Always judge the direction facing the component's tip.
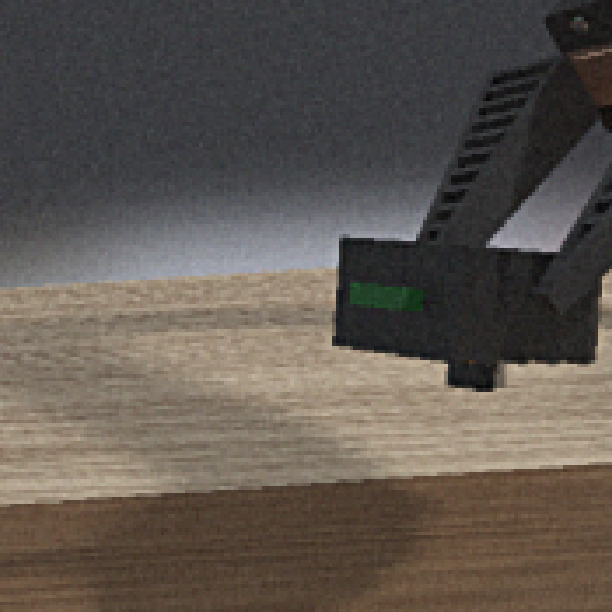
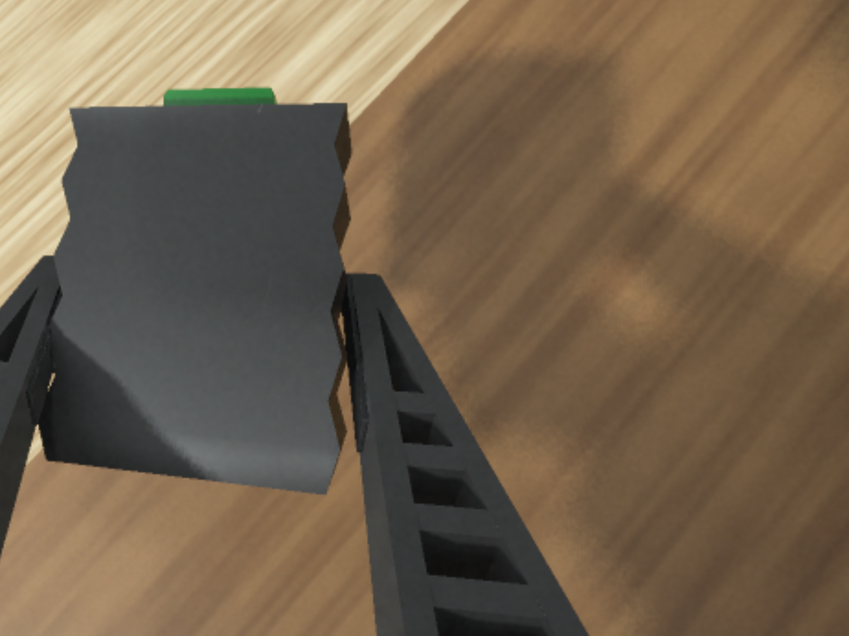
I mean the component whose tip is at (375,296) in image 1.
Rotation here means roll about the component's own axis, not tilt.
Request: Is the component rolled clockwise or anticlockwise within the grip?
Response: clockwise
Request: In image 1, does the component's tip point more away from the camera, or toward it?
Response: toward
